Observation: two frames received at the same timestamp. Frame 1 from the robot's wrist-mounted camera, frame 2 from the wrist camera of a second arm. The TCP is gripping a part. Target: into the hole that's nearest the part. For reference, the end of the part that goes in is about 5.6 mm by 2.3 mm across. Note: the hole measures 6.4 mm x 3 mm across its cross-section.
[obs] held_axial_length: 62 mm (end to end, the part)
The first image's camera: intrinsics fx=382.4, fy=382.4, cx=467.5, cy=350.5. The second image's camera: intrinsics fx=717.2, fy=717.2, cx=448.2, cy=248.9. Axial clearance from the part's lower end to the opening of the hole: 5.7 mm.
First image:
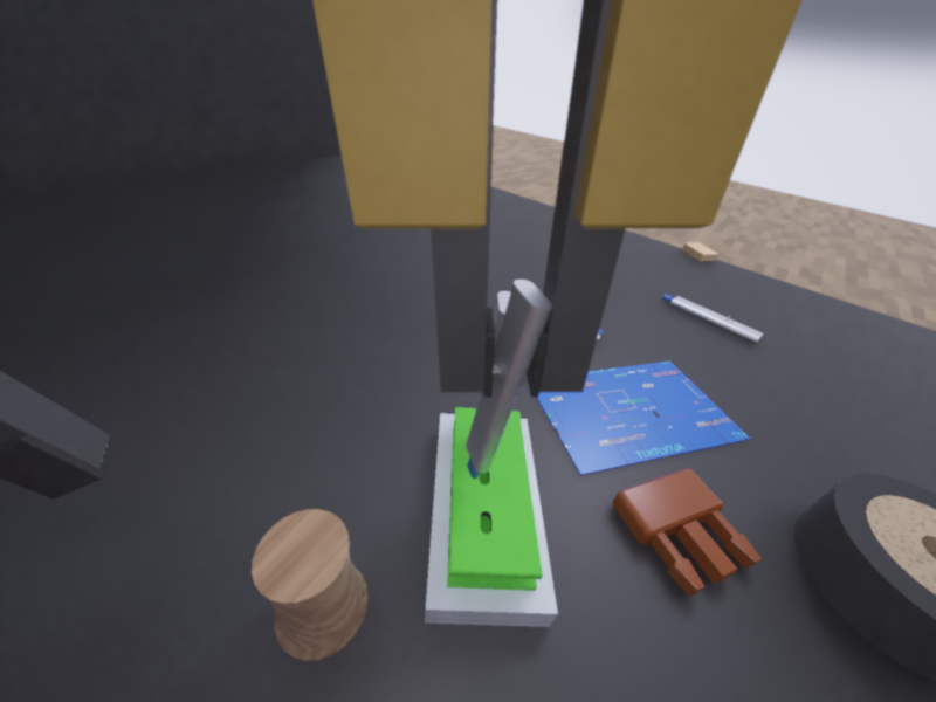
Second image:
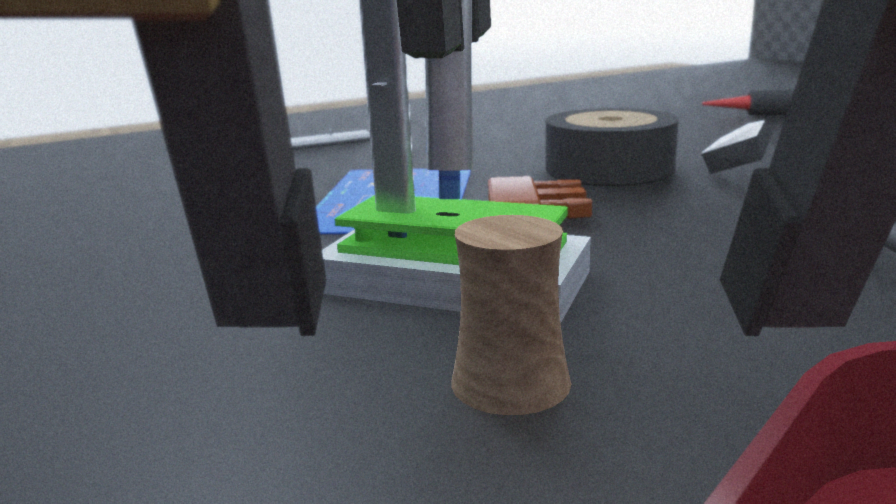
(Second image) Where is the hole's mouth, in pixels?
(447, 214)

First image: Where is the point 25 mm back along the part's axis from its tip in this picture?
(491, 415)

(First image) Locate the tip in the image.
(472, 471)

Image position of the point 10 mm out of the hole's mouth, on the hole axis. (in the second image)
(445, 177)

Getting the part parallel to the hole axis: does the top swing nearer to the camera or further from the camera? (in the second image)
nearer

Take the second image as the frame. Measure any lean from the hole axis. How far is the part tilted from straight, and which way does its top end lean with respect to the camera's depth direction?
5 degrees, top end away from the camera

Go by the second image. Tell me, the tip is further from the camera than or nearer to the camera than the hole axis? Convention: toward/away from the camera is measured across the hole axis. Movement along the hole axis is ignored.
nearer

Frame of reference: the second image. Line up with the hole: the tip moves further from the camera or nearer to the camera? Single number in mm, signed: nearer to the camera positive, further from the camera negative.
-5.0

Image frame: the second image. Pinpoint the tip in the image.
(449, 198)

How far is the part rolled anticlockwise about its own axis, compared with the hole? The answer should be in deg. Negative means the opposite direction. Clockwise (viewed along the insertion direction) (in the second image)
20

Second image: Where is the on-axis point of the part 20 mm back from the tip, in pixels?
(448, 118)

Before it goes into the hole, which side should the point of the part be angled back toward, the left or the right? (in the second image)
It should be angled back toward the right.

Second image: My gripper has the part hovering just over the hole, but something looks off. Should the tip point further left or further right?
Further right.

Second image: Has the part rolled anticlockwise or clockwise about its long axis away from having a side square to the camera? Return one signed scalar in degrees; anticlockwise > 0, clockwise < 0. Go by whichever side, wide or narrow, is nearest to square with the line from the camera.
-2

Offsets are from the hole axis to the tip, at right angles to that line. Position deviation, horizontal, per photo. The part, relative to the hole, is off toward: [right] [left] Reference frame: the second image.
Right

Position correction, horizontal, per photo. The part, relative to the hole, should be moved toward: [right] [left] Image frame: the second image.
Left

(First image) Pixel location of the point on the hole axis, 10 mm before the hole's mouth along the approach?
(488, 455)

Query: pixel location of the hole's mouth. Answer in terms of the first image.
(484, 475)

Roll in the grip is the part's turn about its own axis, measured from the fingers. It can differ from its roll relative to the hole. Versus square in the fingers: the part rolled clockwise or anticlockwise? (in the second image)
anticlockwise

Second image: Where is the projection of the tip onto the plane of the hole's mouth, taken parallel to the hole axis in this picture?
(450, 219)

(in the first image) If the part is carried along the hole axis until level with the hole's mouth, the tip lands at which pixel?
(470, 482)
